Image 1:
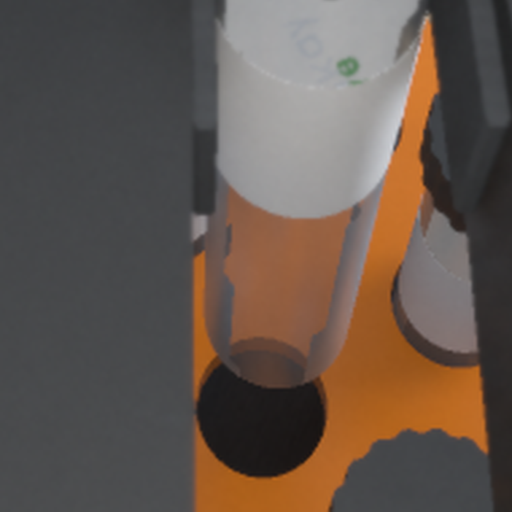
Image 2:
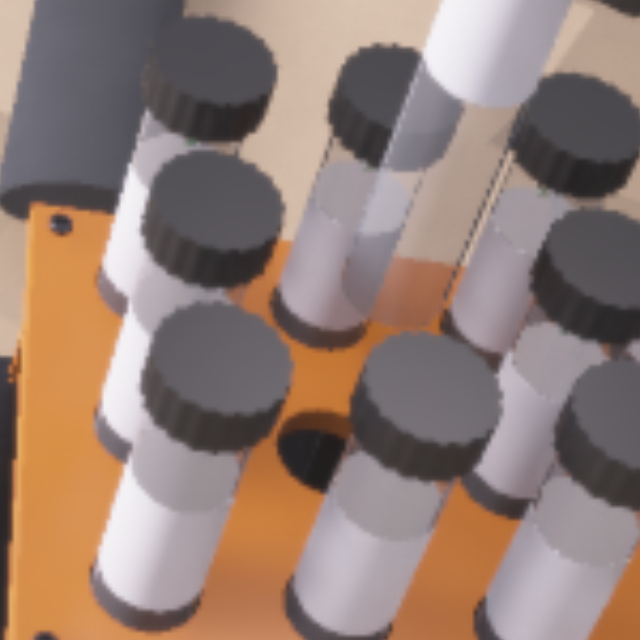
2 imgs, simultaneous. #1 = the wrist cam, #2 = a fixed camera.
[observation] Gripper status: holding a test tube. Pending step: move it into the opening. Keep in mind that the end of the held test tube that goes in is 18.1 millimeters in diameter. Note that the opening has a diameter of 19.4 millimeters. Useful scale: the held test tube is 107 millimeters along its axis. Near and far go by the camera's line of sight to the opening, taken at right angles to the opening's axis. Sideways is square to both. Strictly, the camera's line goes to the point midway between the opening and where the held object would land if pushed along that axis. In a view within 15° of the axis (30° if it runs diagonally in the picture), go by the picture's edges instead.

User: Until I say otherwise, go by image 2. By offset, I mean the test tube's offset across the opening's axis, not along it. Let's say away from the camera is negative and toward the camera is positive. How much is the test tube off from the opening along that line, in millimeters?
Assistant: -1.1 mm
